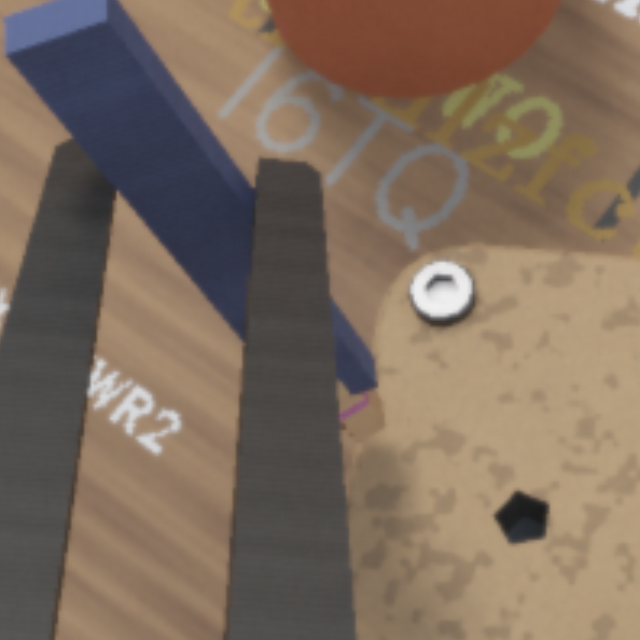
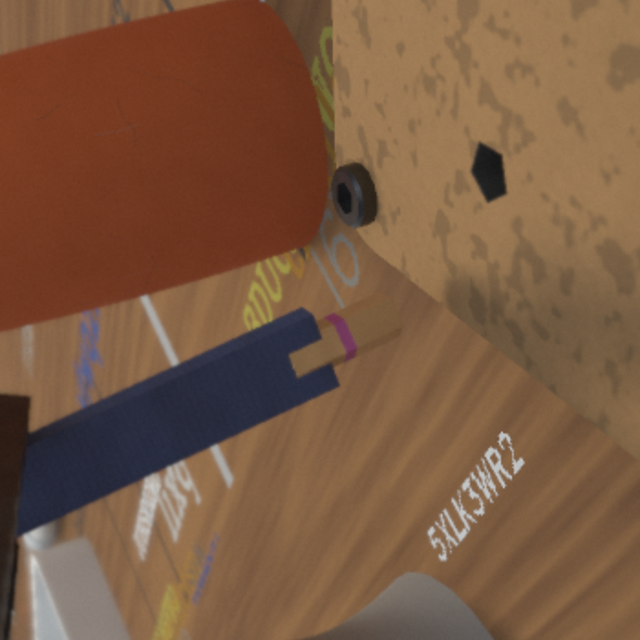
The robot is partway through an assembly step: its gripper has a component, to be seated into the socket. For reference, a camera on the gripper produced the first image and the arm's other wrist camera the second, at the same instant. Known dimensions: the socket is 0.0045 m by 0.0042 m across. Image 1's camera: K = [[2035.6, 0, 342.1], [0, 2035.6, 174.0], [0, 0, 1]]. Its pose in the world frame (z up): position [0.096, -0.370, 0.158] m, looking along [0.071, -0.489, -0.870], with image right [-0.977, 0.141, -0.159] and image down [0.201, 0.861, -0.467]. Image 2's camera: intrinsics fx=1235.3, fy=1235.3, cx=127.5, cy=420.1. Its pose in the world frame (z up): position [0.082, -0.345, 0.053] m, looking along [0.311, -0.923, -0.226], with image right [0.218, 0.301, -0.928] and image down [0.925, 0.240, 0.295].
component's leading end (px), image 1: (364, 419)
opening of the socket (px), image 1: (522, 518)
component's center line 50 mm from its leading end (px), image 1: (84, 56)
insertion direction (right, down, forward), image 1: [0.16, 0.47, 0.87]
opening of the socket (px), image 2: (488, 172)
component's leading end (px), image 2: (392, 313)
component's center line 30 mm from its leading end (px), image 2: (54, 470)
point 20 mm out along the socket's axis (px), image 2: (237, 245)
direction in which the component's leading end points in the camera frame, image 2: [0.91, -0.42, 0.04]
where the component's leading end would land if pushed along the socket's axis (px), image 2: (443, 297)
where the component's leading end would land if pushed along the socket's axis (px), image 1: (373, 441)

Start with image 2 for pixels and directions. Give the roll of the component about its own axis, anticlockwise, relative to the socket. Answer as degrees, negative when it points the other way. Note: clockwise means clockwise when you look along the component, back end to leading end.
+18

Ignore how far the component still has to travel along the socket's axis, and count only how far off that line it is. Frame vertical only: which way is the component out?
Toward the bottom

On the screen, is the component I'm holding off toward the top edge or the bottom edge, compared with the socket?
bottom

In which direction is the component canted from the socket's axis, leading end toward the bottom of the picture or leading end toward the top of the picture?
up

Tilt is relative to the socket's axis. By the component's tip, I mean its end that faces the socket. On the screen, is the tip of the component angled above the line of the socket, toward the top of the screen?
Yes

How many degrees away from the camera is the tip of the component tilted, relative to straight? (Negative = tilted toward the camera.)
-10°

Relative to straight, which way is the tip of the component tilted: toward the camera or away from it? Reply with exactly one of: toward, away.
toward

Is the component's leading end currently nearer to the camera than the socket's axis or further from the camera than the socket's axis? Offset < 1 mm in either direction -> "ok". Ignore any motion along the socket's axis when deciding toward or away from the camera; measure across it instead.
further

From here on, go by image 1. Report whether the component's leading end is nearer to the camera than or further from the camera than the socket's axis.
further
